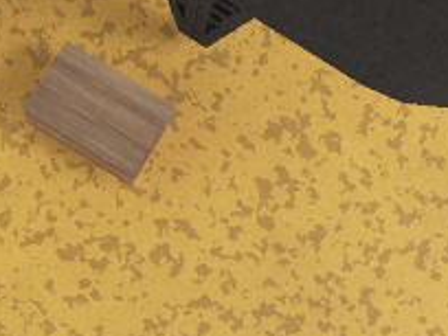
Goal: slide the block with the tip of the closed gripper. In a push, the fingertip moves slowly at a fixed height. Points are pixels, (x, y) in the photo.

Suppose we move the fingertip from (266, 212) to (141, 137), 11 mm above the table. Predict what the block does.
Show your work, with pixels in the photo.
In the photo, it goes mostly left.
The center of mass is at (99, 114).
The push's line passes through the center of mass.
Pushing left, through the center of mass, slides it with almost no turn.
Answer: It slides along with almost no turn.
